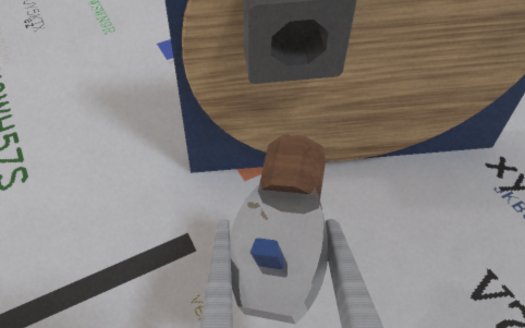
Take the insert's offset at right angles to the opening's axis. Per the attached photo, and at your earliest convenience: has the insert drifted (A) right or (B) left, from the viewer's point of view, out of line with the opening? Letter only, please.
B
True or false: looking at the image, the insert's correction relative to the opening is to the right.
True
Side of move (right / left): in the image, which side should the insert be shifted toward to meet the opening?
Right
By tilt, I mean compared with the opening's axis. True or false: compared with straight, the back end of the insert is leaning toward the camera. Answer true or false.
false
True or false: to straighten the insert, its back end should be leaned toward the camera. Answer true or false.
true
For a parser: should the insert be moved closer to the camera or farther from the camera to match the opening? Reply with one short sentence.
It should be moved closer to the camera.
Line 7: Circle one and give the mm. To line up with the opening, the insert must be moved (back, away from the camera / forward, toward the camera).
Forward, toward the camera, 7.6 mm
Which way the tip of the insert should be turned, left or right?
It should be turned to the left.
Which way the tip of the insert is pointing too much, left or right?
It points too much to the right.
